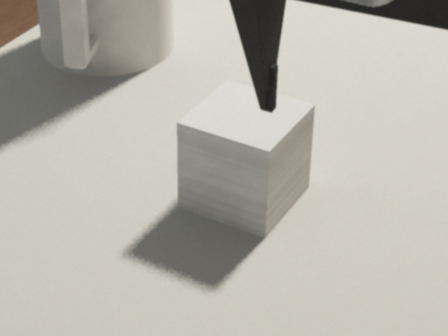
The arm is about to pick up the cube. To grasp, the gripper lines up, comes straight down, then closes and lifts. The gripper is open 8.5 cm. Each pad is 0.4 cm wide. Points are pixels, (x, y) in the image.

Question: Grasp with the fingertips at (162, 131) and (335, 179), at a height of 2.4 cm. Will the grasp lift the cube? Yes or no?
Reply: Yes
